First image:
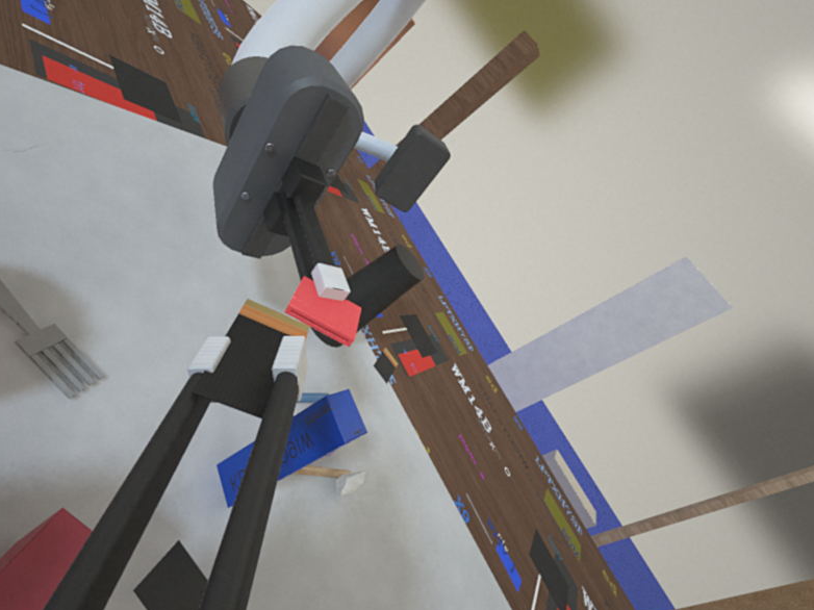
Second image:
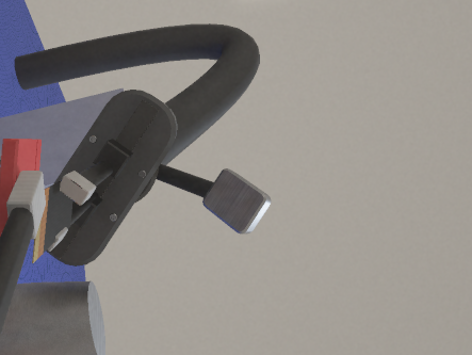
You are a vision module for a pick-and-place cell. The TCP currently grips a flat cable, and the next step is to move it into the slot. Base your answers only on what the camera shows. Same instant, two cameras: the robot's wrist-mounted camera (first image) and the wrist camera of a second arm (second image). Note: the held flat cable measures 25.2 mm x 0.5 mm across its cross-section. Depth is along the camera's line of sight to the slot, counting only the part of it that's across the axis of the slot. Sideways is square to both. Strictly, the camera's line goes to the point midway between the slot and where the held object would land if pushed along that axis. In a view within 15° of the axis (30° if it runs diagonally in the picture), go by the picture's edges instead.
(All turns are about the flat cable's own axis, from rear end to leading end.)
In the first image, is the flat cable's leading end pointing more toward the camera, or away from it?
away

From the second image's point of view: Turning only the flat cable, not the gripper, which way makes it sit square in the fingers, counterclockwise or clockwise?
clockwise

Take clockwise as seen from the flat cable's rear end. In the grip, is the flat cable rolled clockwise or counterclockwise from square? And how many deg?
clockwise, 29°

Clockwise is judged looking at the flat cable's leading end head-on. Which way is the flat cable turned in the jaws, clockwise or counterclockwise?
counterclockwise
